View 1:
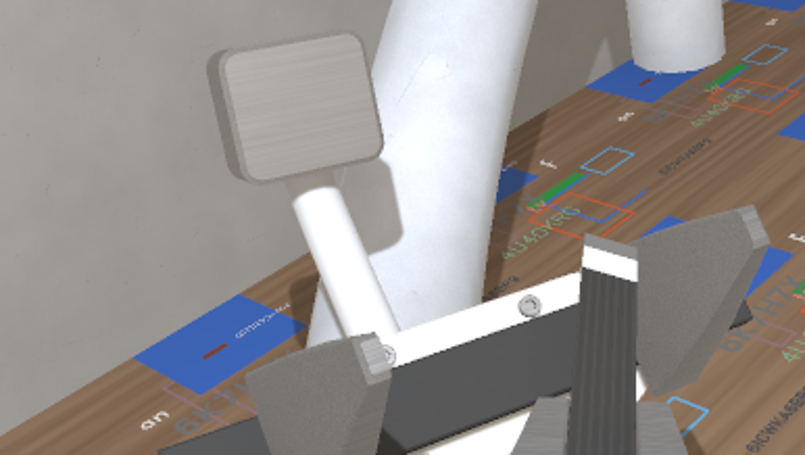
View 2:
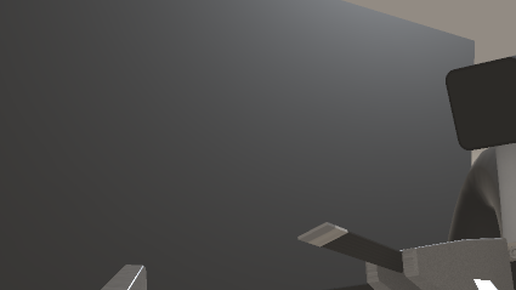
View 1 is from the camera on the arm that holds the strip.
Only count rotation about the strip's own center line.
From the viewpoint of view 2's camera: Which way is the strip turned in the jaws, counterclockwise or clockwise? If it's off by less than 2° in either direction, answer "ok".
Counterclockwise
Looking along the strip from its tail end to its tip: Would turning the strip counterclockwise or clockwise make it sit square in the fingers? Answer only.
Counterclockwise
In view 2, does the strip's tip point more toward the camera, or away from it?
Toward
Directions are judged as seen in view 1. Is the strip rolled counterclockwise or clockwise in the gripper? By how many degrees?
15° clockwise
